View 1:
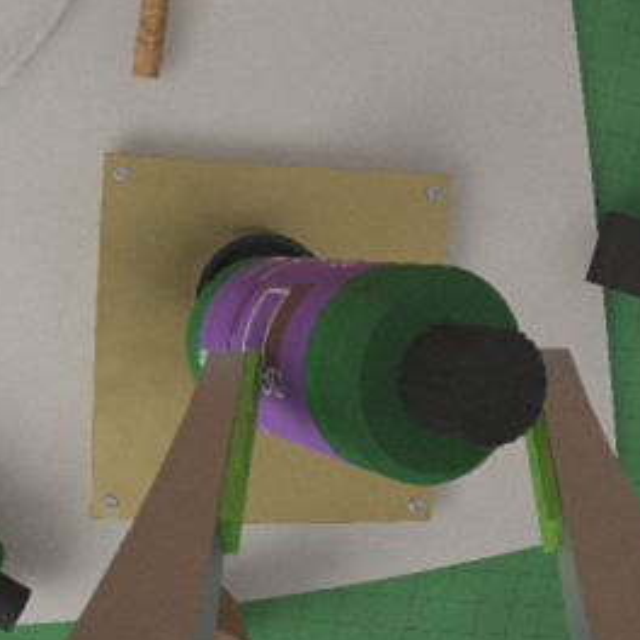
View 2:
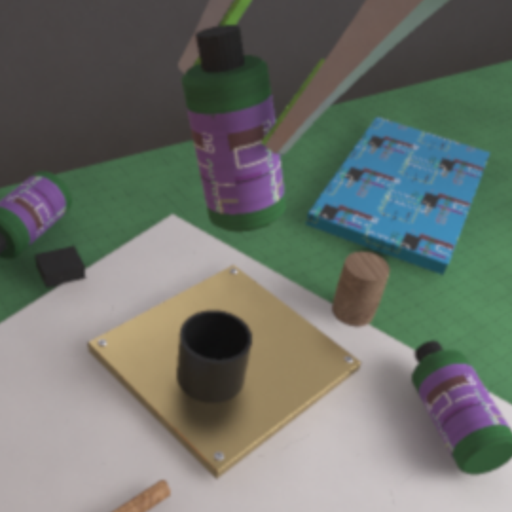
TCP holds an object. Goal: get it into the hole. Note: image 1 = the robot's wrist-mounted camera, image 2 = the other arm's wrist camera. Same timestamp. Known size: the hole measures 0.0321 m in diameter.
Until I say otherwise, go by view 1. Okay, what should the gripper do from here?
Tilt the object's back end 18° left and 4° down in the image, pivoting on its leading end. Shift the object 1.09 cm right and 0.39 cm down in the image. Then slide it straight in.

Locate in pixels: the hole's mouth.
[264, 301]

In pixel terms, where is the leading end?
[260, 339]

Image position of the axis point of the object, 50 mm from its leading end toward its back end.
[409, 371]

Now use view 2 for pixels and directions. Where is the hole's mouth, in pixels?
[216, 335]

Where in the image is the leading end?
[247, 215]

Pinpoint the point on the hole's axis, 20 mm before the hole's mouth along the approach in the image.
[220, 306]

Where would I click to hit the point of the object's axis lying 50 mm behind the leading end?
[227, 91]

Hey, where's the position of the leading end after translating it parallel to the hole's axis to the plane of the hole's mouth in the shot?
[226, 351]

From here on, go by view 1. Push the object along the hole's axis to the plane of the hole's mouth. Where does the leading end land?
[222, 287]

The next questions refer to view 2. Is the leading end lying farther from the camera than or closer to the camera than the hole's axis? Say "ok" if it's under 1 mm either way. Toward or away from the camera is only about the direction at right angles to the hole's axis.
Closer

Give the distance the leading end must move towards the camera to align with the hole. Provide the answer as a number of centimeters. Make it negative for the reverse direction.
-0.97
